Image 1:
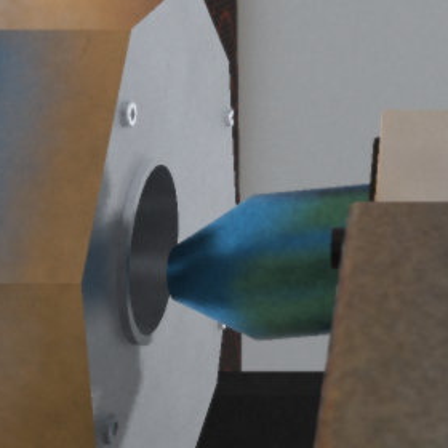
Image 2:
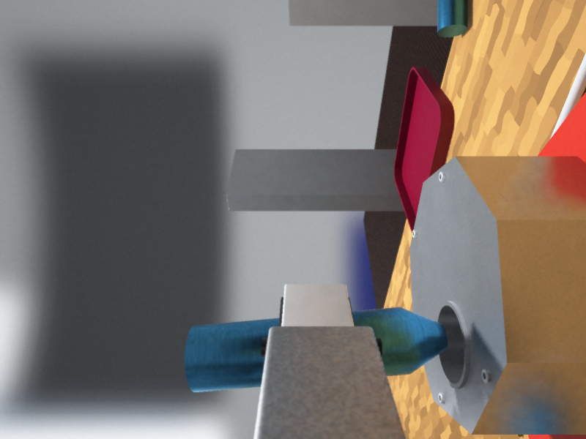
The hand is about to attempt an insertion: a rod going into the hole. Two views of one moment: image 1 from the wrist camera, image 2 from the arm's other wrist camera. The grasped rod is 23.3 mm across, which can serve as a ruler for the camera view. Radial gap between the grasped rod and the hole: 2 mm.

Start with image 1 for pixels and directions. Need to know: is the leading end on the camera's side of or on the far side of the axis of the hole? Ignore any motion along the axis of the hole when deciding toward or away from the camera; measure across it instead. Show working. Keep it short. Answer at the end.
Image 1: leading end at [175, 273], hole at [156, 247]
Image 2: leading end at [443, 336], hole at [449, 343]
Let g be the gap along the axis, d the offset away from image 1's camera, and s the offset downward in image 1
s ≈ 4.1 mm
In image 1 it looks 3.5 mm out along the axis: 0.96 g + 0.27 d = 3.5
In image 2 it looks -2.4 mm across the axis (down is positive): -0.99 d - 0.11 s = -2.4
Solving: g = 3.1 mm, d = 2.0 mm
=> Far side
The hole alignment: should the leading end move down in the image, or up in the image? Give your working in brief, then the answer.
Leading end at [175, 273], hole at [156, 247]
Gap along the axis ≈ 3.1 mm
Pushed straight in, it lands at [157, 273]
Its miss has a component of 25.6 px down in the image
Scale that way ≈ 6.3 px/mm
Offset = 25.6 / 6.3 = 4.1 mm
=> Up
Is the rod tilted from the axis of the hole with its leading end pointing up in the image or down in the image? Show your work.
Leading end at [175, 273]
20 mm back along its center line: [293, 262]
If it were straight, that would be at [294, 273]
The difference has a component of 10.8 px up in the image
At about 6.3 px/mm, that's 10.8 / 6.3 = 1.7 mm
Its rear end leans asin(1.7 / 20) = 5° that way, so its leading end points down in the image
=> Down
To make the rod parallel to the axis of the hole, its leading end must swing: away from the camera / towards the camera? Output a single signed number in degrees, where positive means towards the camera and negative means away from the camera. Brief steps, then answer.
If it were straight, the rod would be seen about 75° from end-on
It's seen about 71° from end-on
Its rear end leans 75 - 71 = 4° towards the camera, so its leading end points away from the camera
=> 4
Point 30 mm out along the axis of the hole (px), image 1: [335, 247]
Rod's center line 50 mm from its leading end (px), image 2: [304, 348]
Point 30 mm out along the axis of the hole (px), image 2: [366, 343]
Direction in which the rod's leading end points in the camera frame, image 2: [0.99, -0.10, -0.05]
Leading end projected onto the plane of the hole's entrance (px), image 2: [452, 336]
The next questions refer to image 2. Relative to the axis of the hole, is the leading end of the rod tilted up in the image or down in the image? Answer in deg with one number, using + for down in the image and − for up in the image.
-5
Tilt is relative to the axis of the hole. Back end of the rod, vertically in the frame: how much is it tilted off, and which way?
5°, down
